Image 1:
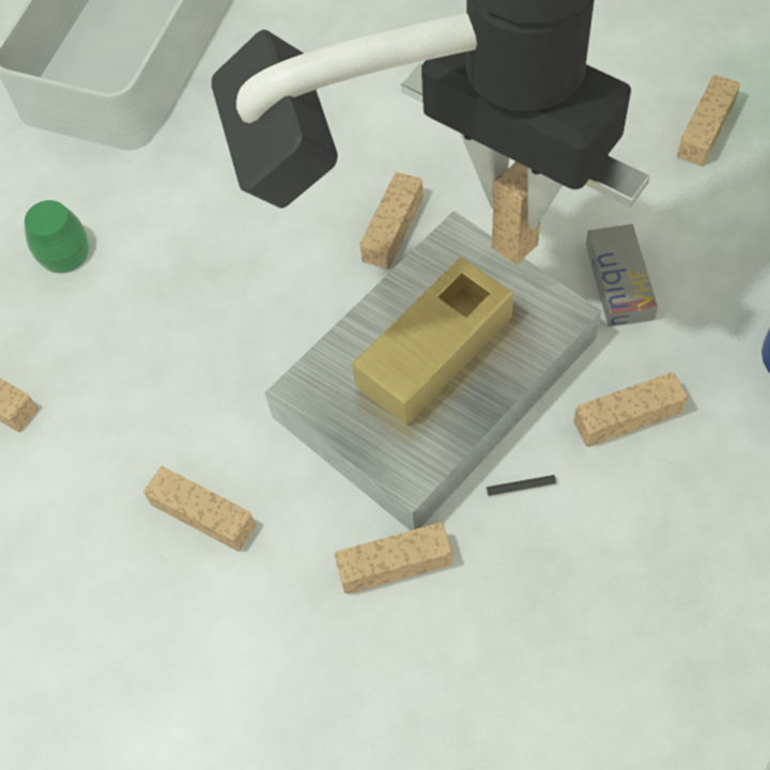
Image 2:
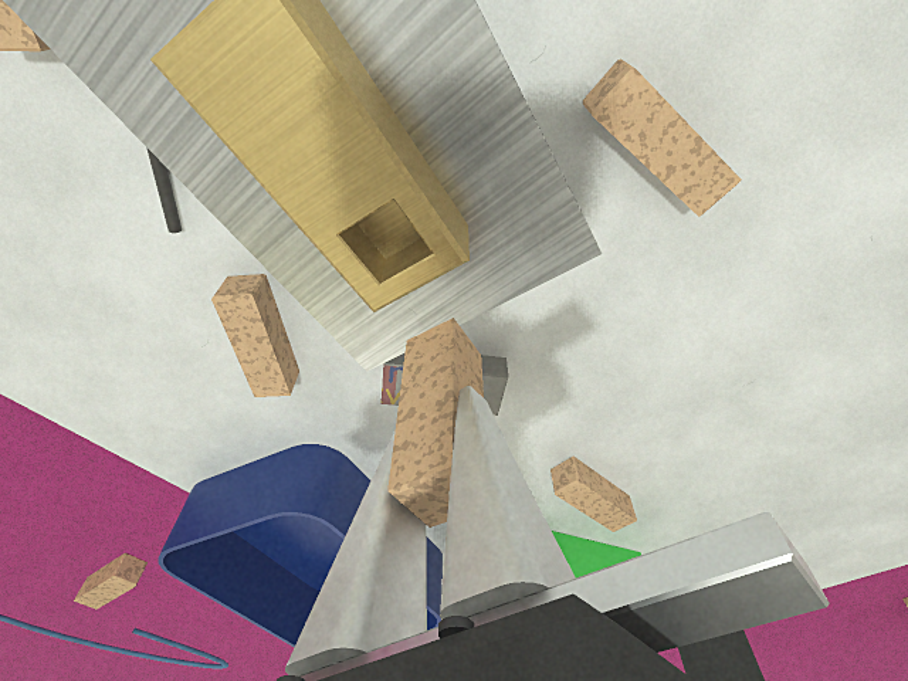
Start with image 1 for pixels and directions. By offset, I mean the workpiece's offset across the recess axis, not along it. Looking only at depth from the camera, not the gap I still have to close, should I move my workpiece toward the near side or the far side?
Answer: Toward the near side.
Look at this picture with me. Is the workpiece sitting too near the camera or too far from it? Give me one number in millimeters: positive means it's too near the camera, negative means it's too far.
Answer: -25 mm
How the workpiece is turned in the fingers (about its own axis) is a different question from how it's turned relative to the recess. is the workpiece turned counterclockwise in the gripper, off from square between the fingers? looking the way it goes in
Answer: no
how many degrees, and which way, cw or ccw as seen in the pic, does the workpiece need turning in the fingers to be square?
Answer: 8° ccw
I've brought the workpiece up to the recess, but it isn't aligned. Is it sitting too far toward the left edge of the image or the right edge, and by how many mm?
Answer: The right edge, 24 mm
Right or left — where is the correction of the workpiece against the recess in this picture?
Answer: Left
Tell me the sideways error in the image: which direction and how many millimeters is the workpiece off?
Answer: Right, 24 mm
